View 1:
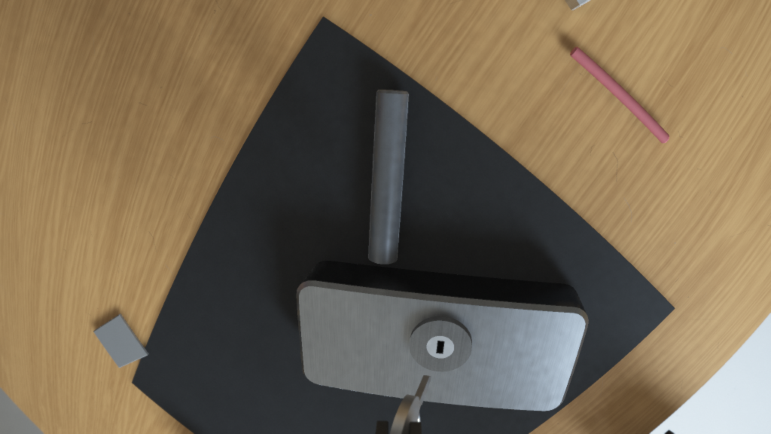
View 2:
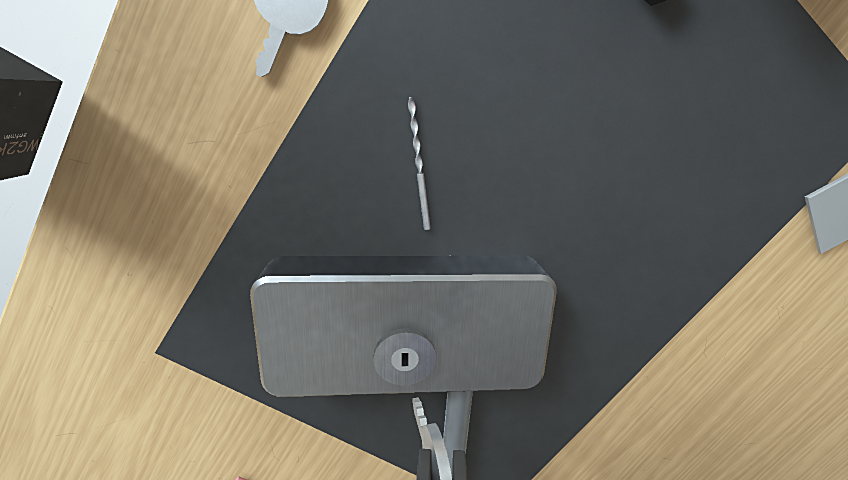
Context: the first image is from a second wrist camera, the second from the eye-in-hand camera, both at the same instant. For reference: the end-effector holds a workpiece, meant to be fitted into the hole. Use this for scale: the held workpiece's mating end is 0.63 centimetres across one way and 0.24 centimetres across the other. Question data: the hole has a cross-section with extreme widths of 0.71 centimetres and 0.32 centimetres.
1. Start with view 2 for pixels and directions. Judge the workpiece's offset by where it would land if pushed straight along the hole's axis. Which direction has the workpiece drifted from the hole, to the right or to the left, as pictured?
It has drifted to the right.

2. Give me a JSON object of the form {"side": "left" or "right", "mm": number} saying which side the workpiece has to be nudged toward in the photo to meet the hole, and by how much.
{"side": "left", "mm": 3.2}

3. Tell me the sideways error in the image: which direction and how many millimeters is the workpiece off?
Right, 3.2 mm

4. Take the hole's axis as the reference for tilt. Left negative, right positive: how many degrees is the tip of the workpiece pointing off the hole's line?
-8°

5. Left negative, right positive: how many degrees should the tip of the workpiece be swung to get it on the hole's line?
8°

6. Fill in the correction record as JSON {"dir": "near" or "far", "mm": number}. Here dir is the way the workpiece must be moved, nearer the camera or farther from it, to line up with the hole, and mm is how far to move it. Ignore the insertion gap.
{"dir": "near", "mm": 1.9}

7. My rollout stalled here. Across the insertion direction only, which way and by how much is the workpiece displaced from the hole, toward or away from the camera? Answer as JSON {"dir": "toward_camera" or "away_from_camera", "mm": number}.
{"dir": "away_from_camera", "mm": 1.9}

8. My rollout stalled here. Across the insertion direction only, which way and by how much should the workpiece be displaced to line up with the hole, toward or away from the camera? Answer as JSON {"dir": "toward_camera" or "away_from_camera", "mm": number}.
{"dir": "toward_camera", "mm": 1.9}
